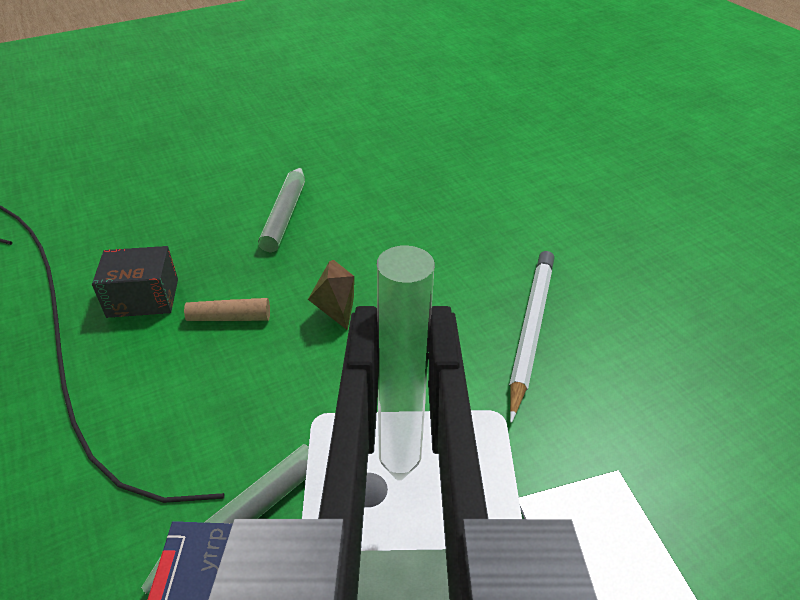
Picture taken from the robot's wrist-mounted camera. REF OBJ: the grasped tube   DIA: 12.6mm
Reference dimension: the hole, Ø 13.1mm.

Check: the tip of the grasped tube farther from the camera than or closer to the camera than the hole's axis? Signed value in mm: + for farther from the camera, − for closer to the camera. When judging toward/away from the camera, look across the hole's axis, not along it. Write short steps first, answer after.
Tip at [399, 476], hole at [368, 489]
Gap along the axis ≈ 22.0 mm
Pushed straight in, it lands at [399, 513]
Its miss has a component of 25.1 px closer to the camera
Scale that way ≈ 2.75 px/mm
Offset = 25.1 / 2.75 = 9.1 mm
Answer: -9.1

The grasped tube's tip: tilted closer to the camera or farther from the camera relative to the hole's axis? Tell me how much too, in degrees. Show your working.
If it were straight, the grasped tube would be seen about 32° from end-on
It's seen about 33° from end-on
Its upper end leans 33 - 32 = 1° farther from the camera, so its tip points closer to the camera
Answer: closer, 1 degree

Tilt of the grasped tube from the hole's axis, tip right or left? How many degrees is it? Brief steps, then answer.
Tip at [399, 476]
50 mm back along its center line: [402, 365]
If it were straight, that would be at [398, 366]
The difference has a component of 4.2 px right
At about 4.0 px/mm, that's 4.2 / 4.0 = 1.0 mm
Its upper end leans asin(1.0 / 50) = 1° that way, so its tip points left
Answer: left, 1 degree

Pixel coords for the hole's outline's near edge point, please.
[368, 507]

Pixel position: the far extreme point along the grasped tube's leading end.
[399, 471]

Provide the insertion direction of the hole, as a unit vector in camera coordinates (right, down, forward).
[0.00, 0.72, 0.69]

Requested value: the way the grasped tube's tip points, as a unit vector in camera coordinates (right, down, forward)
[-0.02, 0.73, 0.68]

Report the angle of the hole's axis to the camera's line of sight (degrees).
31 degrees

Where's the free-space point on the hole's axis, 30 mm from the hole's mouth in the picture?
[364, 436]

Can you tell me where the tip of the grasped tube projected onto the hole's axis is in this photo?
[365, 452]
